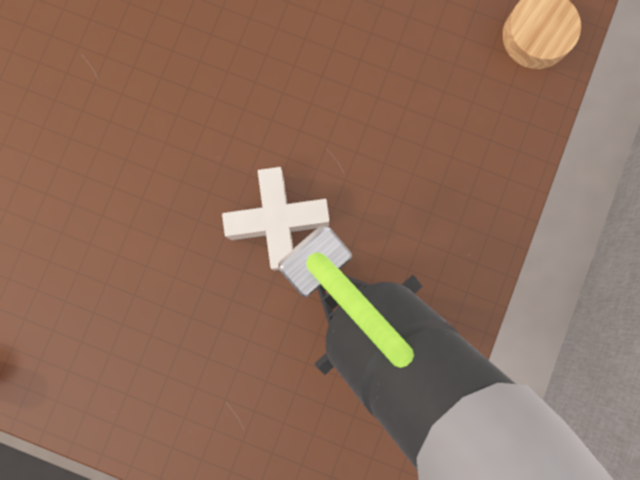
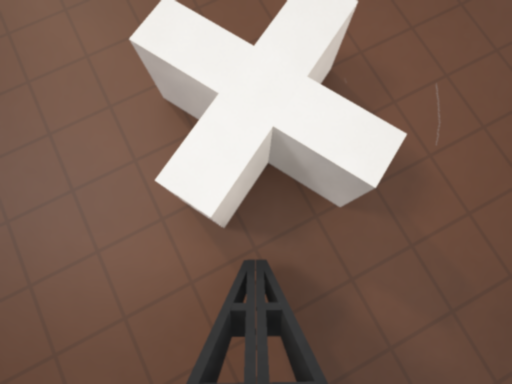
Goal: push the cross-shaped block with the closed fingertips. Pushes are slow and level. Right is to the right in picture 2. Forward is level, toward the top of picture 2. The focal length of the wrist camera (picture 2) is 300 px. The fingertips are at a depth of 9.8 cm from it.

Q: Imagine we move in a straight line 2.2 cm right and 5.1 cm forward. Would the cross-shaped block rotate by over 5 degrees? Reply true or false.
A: true

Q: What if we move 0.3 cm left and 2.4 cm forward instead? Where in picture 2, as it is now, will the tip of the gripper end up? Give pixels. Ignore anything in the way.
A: (246, 194)
